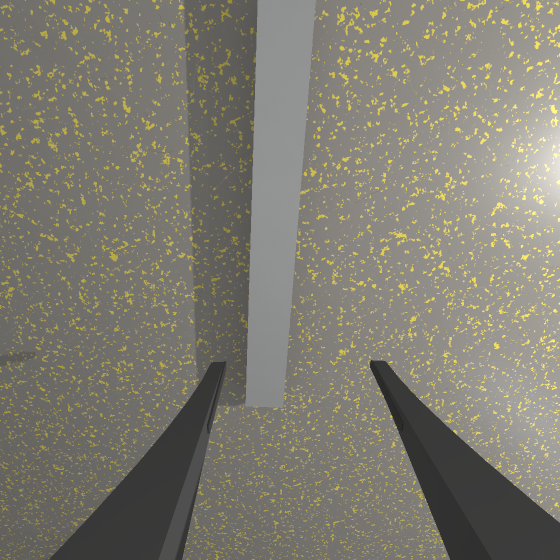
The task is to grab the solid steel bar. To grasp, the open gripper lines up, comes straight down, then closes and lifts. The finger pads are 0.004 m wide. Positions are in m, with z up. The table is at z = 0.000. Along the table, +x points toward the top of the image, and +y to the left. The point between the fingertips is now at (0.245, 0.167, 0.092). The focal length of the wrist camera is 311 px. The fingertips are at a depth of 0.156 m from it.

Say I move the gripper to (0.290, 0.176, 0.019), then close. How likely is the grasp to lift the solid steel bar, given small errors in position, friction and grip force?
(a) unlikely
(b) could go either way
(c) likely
b
